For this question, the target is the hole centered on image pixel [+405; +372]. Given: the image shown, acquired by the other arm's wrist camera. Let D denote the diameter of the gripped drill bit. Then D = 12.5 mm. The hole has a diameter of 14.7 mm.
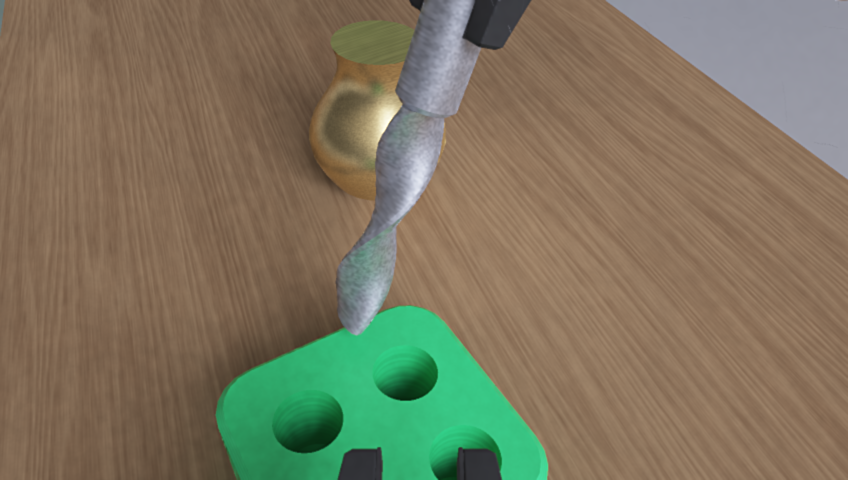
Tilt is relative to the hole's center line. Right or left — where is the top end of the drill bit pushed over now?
It is pushed over to the right.

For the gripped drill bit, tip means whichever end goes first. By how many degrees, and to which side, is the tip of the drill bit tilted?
17.2° to the left

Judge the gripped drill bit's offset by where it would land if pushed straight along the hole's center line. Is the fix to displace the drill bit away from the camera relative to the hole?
No

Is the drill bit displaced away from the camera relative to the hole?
Yes

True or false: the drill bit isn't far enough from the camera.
False

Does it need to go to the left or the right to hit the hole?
right

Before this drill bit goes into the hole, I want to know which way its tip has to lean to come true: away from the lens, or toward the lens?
Away from the lens

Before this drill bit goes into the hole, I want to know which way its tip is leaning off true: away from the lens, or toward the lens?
Toward the lens
